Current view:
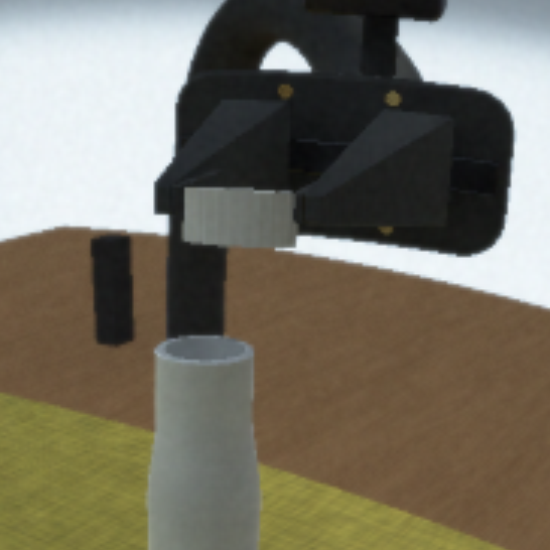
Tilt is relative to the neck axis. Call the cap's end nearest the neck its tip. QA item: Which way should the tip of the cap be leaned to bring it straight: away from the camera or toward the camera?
The tip should be leaned 6° away from the camera.
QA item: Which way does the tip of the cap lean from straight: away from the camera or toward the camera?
The tip leans 6° toward the camera.
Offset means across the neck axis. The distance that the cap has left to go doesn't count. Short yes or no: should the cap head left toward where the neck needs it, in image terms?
Yes
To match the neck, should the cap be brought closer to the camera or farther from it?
Closer
